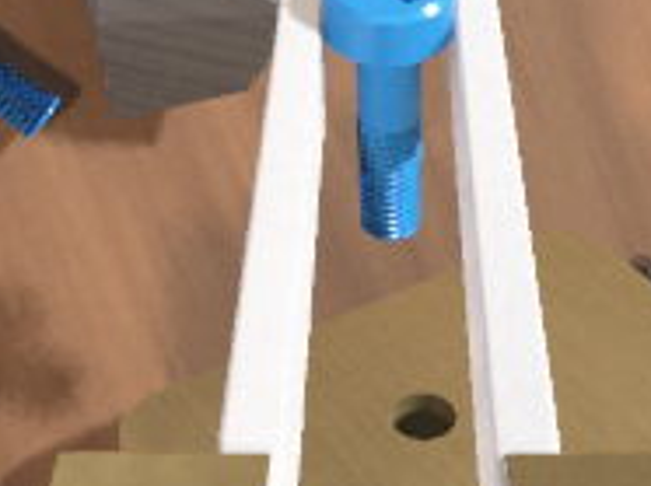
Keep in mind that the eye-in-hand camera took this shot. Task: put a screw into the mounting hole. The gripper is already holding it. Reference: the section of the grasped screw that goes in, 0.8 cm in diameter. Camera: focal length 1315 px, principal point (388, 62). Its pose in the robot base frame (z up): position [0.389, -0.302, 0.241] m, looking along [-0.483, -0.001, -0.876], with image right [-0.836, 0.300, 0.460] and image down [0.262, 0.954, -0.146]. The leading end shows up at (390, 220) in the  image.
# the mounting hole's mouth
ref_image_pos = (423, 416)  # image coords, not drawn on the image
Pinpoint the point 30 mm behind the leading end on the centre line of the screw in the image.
(388, 36)
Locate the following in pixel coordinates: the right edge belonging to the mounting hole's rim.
(456, 416)
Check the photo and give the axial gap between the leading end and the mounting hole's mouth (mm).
31.1 mm
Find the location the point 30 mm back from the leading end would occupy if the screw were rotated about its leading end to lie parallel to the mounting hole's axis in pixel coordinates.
(390, 12)
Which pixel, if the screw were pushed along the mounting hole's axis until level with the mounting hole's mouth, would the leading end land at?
(390, 402)
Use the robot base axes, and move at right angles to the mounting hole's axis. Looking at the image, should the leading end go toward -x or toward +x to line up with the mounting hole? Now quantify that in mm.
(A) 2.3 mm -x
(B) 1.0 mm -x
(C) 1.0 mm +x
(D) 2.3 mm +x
A
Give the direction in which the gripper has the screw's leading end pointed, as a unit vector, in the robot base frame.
[-0.10, 0.75, -0.65]
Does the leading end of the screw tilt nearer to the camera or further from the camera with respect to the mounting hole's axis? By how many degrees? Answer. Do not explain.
further, 10°
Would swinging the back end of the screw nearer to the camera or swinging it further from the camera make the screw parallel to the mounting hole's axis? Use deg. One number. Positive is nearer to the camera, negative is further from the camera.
-10
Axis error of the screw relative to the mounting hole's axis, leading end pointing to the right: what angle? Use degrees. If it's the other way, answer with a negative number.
0
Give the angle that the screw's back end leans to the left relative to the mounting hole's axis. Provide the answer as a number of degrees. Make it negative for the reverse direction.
0
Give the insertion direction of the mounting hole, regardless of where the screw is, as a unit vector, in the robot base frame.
[0.00, 0.84, -0.54]
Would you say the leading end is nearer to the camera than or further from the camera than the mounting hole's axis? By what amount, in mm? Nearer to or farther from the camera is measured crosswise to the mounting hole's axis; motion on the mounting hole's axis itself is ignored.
further, 2.7 mm
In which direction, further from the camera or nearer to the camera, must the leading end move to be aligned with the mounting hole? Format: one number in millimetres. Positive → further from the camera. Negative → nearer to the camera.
-2.7
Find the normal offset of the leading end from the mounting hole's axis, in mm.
5.4 mm
